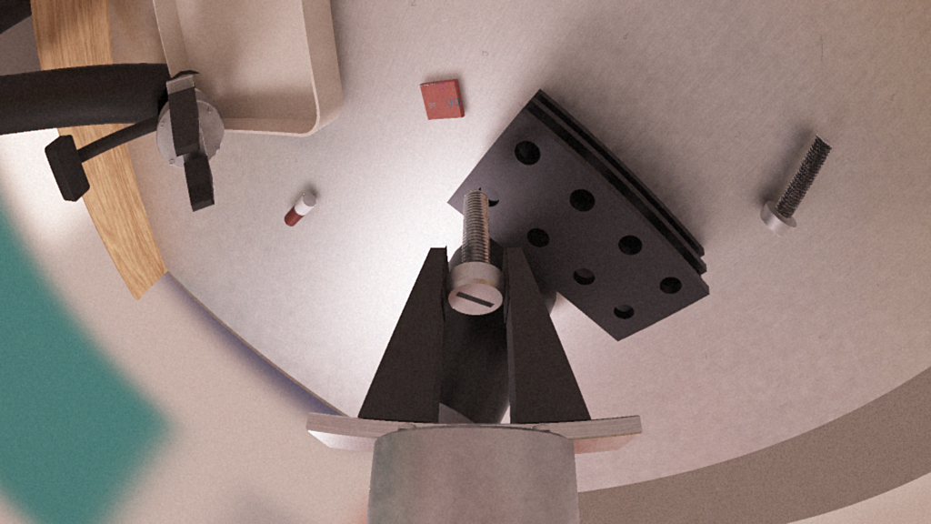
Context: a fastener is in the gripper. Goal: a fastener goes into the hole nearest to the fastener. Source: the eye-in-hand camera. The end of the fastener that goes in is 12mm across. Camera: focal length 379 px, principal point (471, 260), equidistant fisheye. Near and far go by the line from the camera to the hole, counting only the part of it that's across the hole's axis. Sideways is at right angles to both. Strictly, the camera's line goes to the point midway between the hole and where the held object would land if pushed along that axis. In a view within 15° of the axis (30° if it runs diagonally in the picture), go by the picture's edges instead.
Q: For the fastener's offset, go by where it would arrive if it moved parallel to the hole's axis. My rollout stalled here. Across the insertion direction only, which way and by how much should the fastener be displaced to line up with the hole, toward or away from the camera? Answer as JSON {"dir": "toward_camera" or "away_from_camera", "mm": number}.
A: {"dir": "away_from_camera", "mm": 8.0}
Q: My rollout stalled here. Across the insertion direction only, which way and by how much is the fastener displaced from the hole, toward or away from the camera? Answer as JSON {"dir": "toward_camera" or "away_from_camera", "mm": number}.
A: {"dir": "toward_camera", "mm": 8.0}
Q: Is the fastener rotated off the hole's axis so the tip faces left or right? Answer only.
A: Left
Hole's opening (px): (487, 196)
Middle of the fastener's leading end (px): (476, 198)
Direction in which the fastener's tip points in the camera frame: [0.01, -0.75, 0.66]
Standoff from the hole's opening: 17.1 mm
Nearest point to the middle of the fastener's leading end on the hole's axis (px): (476, 213)
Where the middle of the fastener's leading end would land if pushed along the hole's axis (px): (487, 181)
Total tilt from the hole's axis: 22°
